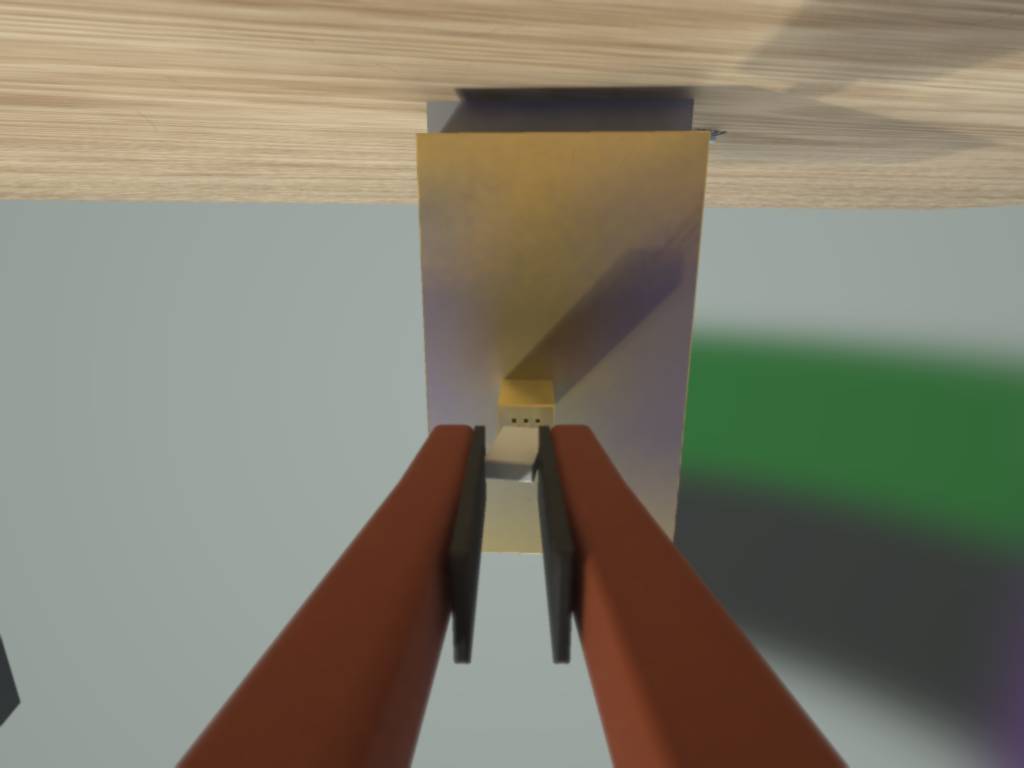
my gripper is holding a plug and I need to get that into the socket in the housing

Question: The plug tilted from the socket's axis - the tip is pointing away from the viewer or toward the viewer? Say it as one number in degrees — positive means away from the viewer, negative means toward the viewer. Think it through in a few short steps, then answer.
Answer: Tip at [529, 425]
20 mm back along its center line: [512, 461]
If it were straight, that would be at [528, 463]
The difference has a component of 1.3 px toward the viewer
At about 5.22 px/mm, that's 1.3 / 5.22 = 0.2 mm
Its rear end leans asin(0.2 / 20) = 1° that way, so its tip points away from the viewer
Answer: 1
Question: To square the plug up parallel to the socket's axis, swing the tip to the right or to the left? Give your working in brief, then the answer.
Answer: Tip at [529, 425]
20 mm back along its center line: [512, 461]
If it were straight, that would be at [528, 463]
The difference has a component of 15.3 px to the left
At about 5.64 px/mm, that's 15.3 / 5.64 = 2.7 mm
Its rear end leans asin(2.7 / 20) = 8° that way, so its tip points to the right
Answer: Left
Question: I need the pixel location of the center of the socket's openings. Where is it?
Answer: [525, 421]
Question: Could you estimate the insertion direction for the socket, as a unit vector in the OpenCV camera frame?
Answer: [0.04, -0.26, 0.96]
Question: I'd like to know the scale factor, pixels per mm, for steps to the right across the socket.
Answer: 4.6
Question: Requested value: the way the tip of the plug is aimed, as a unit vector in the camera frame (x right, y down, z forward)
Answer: [0.18, -0.24, 0.95]
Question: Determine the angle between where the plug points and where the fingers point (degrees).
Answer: 10
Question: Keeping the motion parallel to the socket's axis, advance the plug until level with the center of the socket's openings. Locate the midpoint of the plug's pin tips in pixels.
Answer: [529, 421]
